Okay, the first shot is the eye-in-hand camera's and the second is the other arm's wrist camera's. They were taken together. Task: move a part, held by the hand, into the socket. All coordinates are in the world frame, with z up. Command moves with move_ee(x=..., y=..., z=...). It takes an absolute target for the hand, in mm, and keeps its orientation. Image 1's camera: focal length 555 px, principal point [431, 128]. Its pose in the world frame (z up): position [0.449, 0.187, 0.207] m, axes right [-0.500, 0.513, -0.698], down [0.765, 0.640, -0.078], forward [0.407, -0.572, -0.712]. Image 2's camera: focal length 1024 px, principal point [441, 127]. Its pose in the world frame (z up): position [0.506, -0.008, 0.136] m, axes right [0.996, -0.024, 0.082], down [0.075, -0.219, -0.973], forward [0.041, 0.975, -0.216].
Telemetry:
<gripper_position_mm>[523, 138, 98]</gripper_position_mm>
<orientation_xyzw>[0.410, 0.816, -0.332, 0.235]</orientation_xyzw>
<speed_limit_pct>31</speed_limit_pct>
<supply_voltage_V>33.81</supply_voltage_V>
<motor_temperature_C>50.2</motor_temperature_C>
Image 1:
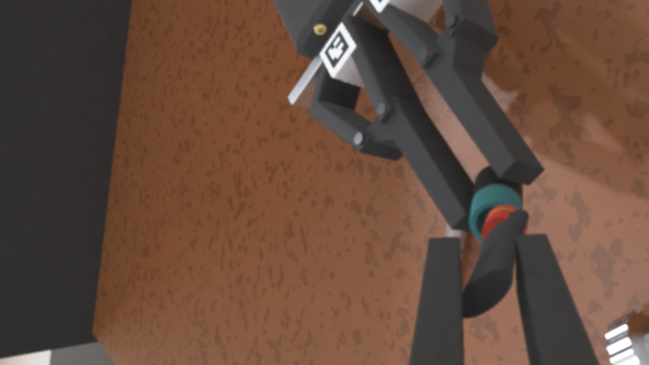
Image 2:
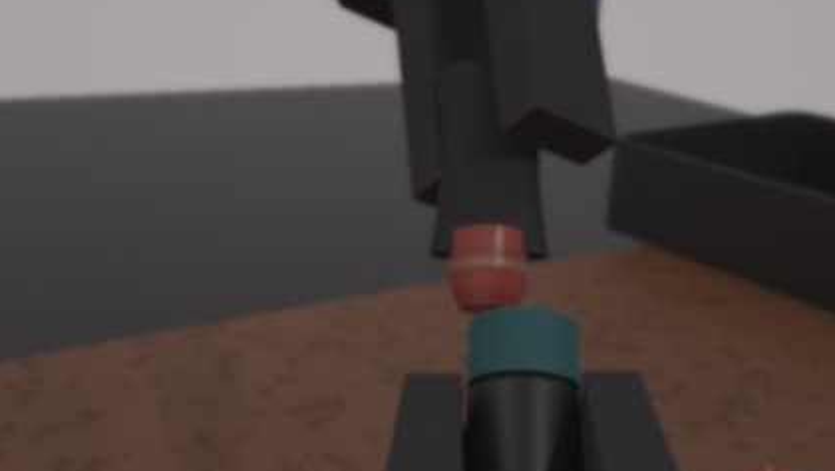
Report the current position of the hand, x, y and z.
[523, 138, 98]
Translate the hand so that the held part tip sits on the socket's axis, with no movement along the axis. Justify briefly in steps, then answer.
Now at [523, 138, 98]
Move by [5, -1, 1]
x: 523 + 5 = 528
y: 138 - 1 = 137
z: 98 + 1 = 99
Answer: move_ee(x=528, y=137, z=99)
